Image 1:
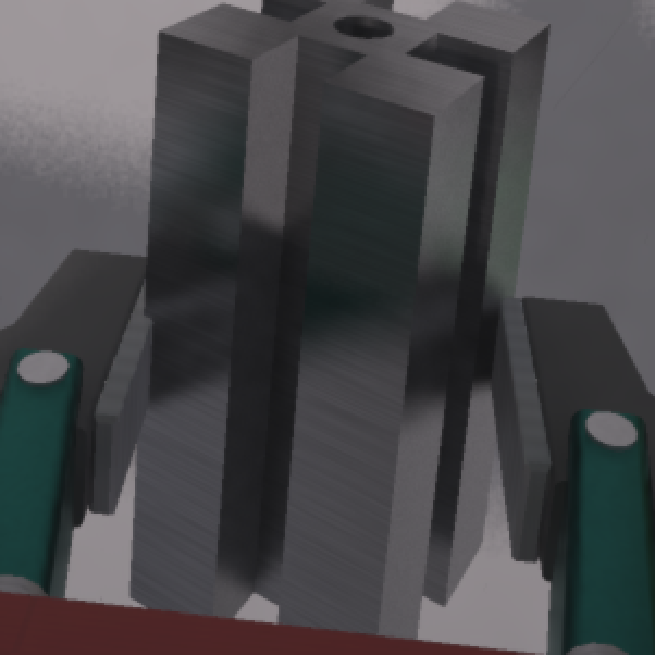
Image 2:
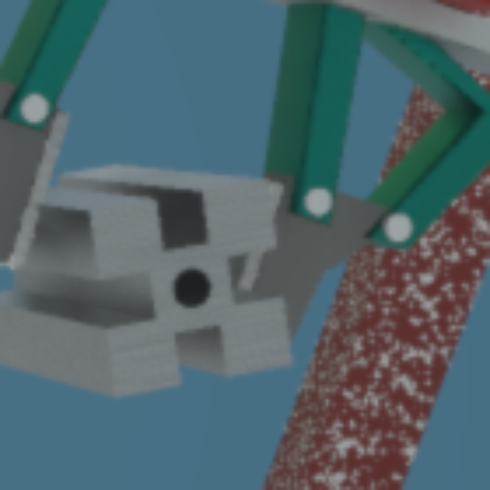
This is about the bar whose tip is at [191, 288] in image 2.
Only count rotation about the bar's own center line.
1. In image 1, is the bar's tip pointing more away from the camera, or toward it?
away
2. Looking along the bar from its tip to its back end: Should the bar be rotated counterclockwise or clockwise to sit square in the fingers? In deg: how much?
27° clockwise
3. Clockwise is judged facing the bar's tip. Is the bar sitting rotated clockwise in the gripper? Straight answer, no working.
no
